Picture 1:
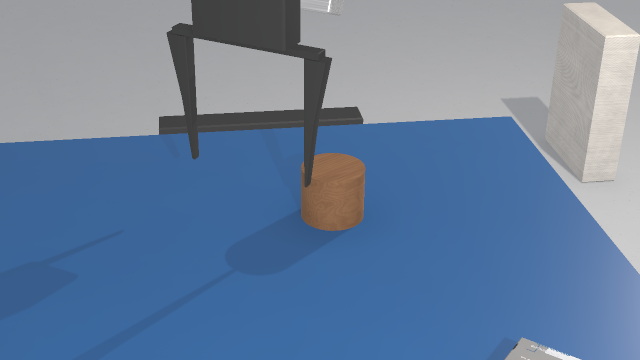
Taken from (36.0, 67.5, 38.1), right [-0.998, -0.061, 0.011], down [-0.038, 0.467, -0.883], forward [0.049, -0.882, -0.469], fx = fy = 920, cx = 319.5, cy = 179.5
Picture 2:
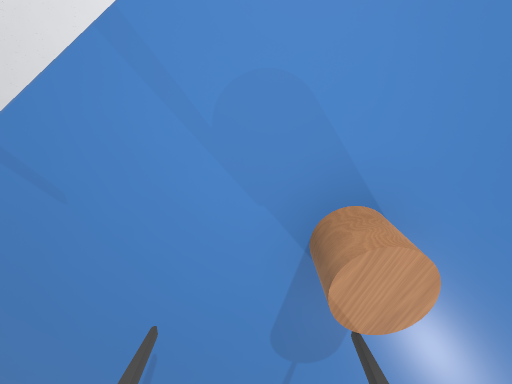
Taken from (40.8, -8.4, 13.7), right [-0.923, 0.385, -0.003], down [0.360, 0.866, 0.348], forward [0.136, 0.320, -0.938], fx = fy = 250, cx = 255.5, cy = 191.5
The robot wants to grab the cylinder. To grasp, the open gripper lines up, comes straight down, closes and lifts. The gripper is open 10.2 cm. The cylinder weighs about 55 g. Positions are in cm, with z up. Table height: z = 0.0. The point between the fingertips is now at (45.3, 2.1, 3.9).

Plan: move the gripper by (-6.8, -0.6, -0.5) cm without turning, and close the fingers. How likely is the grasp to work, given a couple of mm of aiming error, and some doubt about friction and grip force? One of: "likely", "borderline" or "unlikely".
likely

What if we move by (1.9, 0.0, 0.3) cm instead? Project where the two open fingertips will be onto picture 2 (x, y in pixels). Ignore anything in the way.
(123, 344) and (317, 346)

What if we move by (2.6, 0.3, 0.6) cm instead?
(112, 358) and (308, 359)

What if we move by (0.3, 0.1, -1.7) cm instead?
(164, 307) and (336, 309)

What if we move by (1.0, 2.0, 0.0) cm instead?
(160, 360) and (344, 361)

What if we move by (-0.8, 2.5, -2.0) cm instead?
(200, 326) and (363, 328)
